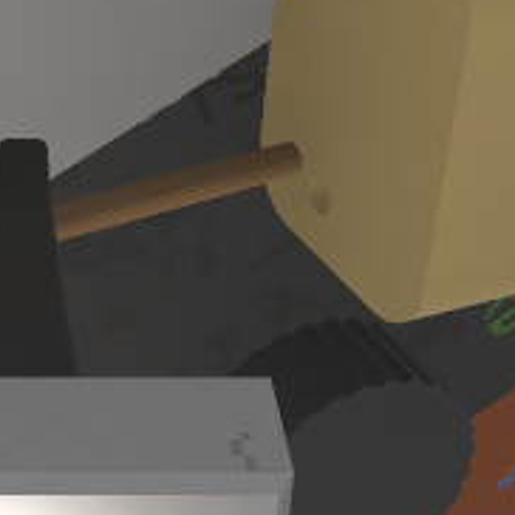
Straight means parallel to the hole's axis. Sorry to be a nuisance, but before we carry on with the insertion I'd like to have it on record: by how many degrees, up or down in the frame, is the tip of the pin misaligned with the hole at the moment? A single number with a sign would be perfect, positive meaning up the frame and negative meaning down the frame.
+3°
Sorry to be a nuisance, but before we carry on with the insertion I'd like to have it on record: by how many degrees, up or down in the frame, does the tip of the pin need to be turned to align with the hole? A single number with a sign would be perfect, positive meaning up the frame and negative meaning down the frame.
-3°
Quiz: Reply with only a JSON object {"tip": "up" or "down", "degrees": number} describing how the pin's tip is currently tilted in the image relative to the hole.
{"tip": "up", "degrees": 3}
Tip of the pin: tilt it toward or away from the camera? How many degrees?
Toward, 7°
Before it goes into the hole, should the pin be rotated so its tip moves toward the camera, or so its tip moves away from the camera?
It should be rotated so its tip moves toward the camera.
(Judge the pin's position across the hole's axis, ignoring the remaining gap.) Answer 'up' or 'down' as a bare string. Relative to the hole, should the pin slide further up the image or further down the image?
down
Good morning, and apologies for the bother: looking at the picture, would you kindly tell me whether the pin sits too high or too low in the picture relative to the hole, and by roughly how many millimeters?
Too high, by 5 mm
